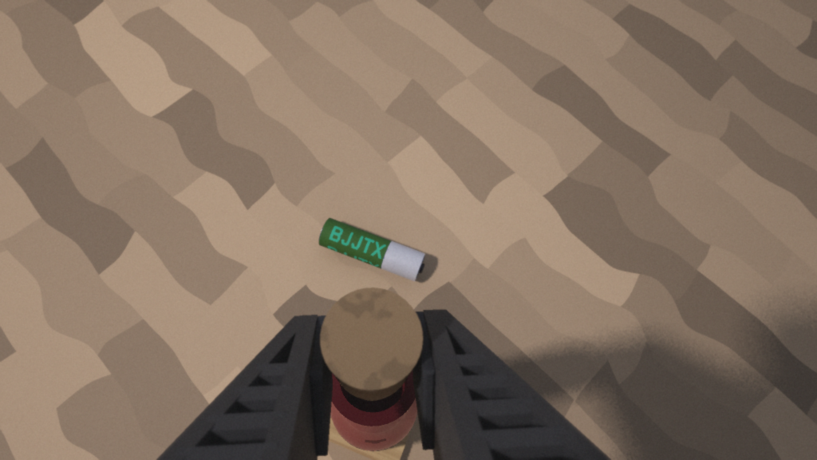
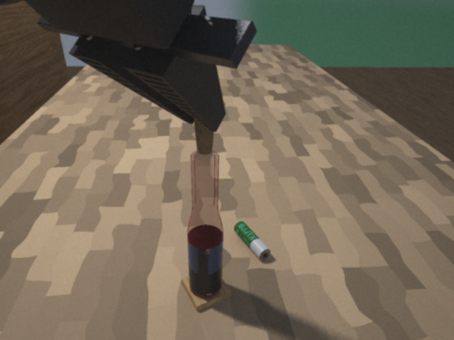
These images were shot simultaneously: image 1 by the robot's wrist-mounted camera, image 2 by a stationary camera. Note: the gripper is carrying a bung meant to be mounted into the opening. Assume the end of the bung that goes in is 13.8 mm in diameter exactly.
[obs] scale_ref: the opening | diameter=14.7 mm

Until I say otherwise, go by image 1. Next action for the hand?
It's lined up and straight, so slide it straight in.
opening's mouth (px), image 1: x=373, y=376
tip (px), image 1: x=372, y=374
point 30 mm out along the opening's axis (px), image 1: x=372, y=354
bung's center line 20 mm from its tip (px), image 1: x=372, y=360
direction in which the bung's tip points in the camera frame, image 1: [-0.05, 0.36, 0.93]
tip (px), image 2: x=204, y=151
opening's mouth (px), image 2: x=204, y=155
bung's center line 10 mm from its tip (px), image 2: x=204, y=138
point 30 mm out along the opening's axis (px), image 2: x=204, y=115
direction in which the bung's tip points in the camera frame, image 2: [-0.03, 0.86, 0.51]
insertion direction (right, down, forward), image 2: [-0.03, 0.86, 0.51]
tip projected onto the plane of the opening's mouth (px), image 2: x=204, y=155
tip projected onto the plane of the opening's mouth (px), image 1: x=372, y=376
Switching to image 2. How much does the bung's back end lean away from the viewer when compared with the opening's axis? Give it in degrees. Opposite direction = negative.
0
